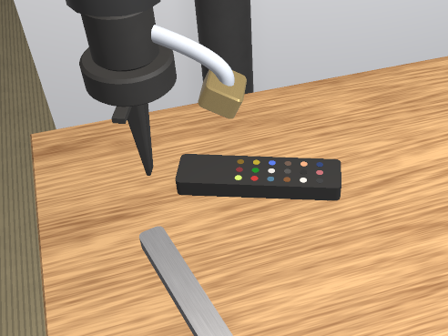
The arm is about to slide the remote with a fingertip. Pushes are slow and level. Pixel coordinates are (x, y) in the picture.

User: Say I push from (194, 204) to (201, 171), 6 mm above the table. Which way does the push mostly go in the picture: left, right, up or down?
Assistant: up

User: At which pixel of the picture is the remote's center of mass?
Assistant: (259, 176)

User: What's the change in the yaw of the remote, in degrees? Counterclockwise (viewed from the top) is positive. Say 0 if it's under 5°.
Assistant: -21
